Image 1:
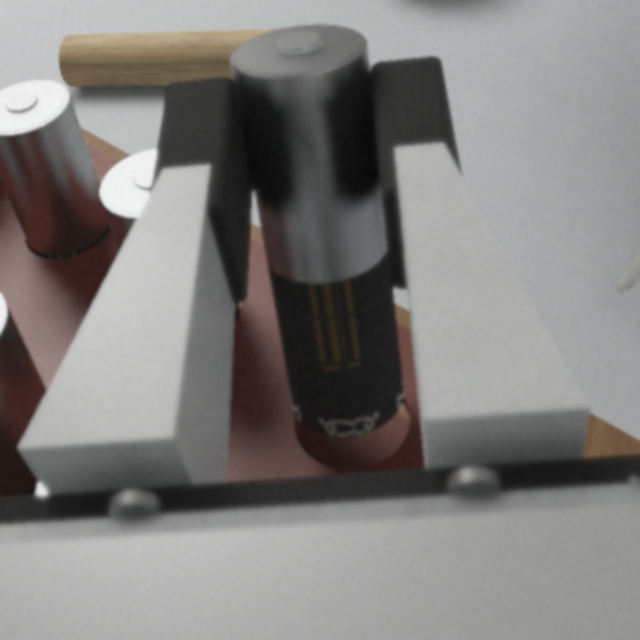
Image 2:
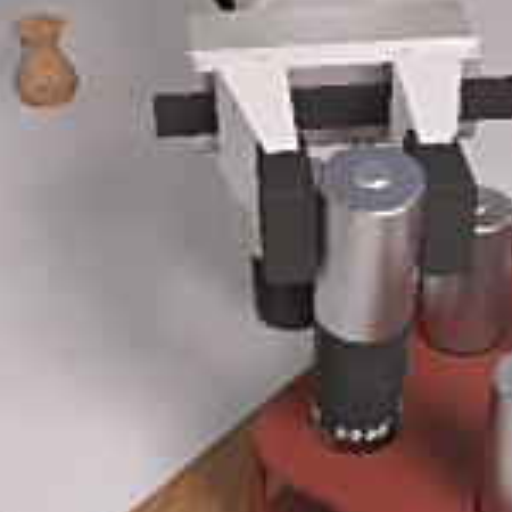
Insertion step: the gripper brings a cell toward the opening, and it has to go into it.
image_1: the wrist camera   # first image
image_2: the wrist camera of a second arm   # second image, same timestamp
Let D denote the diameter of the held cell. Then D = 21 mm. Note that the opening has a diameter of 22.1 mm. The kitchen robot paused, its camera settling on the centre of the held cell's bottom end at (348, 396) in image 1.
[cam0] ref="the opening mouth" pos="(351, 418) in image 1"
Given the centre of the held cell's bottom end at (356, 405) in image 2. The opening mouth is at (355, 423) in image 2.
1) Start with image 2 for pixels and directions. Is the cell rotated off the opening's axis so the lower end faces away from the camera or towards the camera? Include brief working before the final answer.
If it were straight, the cell would be seen about 49° from end-on
It's seen about 40° from end-on
Its top leans 49 - 40 = 9° towards the camera, so its lower end points away from the camera
Final answer: Away

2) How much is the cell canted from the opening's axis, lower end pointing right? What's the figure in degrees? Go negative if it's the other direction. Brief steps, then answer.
Lower end at (356, 405)
50 mm back along its center line: (366, 251)
If it were straight, that would be at (361, 225)
The difference has a component of 6.4 px right
At about 4.82 px/mm, that's 6.4 / 4.82 = 1.3 mm
Its top leans asin(1.3 / 50) = 1° that way, so its lower end points left
Final answer: -1

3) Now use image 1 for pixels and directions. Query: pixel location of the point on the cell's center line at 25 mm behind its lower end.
(332, 287)

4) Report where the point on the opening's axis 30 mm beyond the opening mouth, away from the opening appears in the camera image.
(334, 310)

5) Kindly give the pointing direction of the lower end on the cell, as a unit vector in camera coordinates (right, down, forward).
[0.13, 0.88, 0.46]

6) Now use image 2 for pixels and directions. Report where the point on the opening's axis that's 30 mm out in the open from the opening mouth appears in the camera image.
(358, 322)

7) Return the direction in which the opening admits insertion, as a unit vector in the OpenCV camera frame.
[0.04, 0.77, 0.63]

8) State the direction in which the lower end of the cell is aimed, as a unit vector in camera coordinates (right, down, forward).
[0.02, 0.65, 0.76]

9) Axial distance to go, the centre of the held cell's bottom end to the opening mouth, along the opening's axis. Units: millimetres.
5.9 mm

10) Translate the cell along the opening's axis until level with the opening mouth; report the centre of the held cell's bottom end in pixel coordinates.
(355, 424)

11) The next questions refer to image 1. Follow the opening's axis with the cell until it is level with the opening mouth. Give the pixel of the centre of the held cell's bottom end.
(351, 416)
